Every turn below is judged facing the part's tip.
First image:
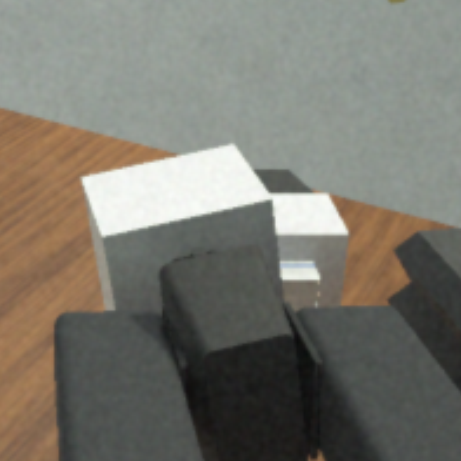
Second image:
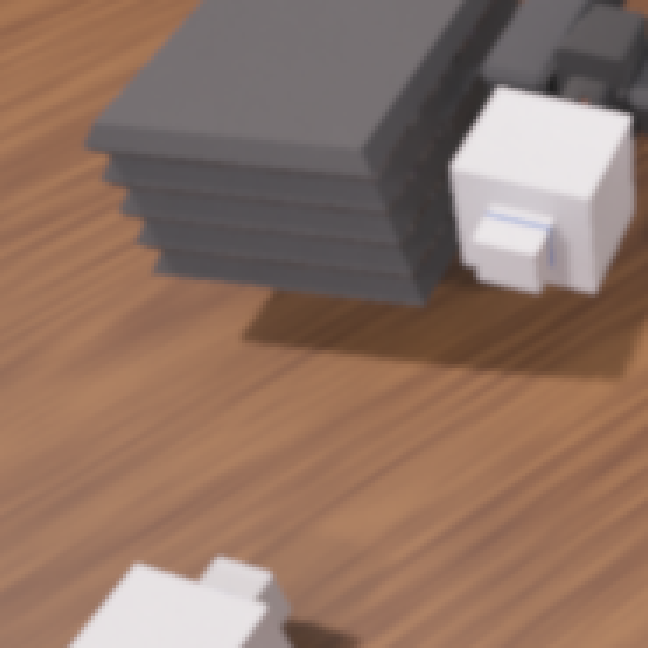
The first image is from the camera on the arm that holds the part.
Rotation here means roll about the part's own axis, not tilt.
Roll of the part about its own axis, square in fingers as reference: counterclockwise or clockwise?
Clockwise
